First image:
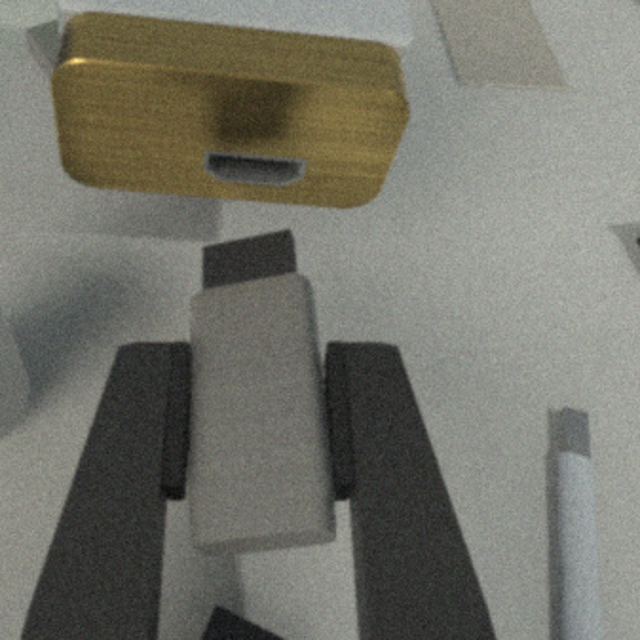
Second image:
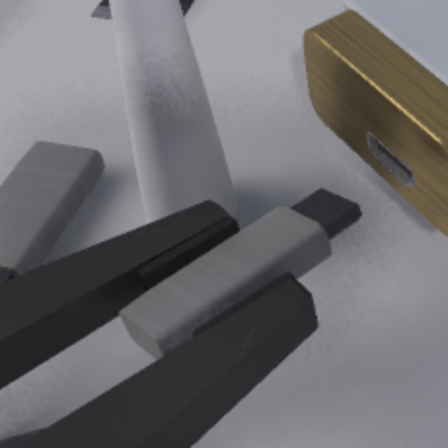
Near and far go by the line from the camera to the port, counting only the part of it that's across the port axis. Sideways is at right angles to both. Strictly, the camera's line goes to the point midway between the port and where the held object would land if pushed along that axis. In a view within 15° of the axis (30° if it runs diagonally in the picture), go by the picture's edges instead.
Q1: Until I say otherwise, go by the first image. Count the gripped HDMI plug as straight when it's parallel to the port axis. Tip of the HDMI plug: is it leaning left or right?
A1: Left.
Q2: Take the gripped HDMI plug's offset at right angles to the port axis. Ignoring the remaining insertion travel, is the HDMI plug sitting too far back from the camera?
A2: Yes.
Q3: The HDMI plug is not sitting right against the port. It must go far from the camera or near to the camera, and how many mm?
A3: Near to the camera, by 4.1 mm.
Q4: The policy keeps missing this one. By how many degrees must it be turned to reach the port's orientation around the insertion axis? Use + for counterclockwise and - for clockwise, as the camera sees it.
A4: -23.1°
